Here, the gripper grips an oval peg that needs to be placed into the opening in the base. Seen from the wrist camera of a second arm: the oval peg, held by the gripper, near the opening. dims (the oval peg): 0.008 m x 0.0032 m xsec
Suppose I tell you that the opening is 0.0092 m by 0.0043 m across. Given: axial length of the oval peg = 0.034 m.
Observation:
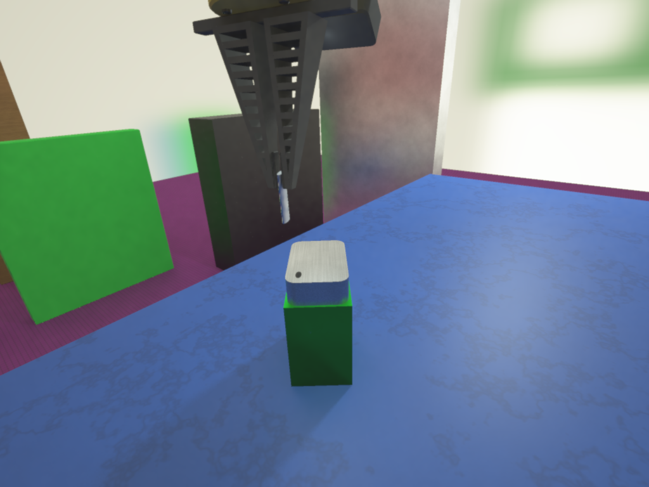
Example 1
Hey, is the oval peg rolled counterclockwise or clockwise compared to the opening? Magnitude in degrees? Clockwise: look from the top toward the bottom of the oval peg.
Hard to tell from this view: somewhere between 58° clockwise and 19° clockwise. A closer look or another angle would help.

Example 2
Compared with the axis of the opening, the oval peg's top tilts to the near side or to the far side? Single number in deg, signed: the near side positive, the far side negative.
11

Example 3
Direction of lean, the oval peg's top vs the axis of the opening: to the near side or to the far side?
near side

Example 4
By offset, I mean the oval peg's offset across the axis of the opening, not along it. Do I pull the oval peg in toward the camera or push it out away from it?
Pull it in toward the camera, 8.7 mm.

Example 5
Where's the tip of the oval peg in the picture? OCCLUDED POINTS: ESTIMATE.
(286, 220)

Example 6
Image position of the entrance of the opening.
(298, 274)

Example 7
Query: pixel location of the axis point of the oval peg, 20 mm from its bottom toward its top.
(283, 193)

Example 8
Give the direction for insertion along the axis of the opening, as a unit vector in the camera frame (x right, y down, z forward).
[0.03, 0.91, 0.41]

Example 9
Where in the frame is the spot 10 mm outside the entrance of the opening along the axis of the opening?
(297, 262)

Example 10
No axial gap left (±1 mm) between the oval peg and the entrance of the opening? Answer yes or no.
no

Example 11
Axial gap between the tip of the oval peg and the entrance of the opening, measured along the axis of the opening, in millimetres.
37.2 mm

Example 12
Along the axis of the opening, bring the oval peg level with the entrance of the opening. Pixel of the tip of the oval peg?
(290, 269)

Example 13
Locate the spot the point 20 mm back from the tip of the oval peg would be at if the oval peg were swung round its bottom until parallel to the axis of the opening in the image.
(283, 191)
